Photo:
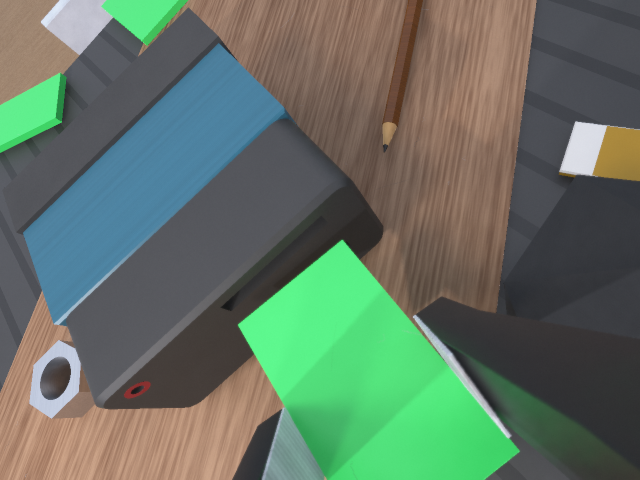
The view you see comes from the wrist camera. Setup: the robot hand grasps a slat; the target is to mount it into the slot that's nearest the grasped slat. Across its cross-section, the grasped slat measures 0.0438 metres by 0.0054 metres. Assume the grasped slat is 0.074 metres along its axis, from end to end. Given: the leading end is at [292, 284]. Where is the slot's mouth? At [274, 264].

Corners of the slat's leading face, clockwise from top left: [237, 324], [342, 239], [346, 245], [245, 327]
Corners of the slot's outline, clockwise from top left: [220, 307], [321, 215], [328, 222], [231, 311]
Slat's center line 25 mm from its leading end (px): [335, 345]
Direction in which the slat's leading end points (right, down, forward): [-0.54, -0.68, 0.50]
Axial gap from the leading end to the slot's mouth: 0.83 cm
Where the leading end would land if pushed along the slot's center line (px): [279, 266]

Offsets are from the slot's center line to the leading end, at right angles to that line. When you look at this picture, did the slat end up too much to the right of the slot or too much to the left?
right

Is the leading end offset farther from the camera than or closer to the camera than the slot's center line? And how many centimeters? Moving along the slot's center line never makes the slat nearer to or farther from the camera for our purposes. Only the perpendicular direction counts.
0.29 cm farther

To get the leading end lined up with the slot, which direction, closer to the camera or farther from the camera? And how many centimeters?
0.29 cm closer

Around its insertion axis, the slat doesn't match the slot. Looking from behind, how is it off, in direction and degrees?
Clockwise by 3.7°

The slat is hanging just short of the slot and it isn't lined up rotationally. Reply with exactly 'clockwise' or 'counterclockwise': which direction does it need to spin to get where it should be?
counterclockwise

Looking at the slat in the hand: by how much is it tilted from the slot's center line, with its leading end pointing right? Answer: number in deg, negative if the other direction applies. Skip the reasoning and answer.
1.4
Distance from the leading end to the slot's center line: 0.31 cm
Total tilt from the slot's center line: 1.4°
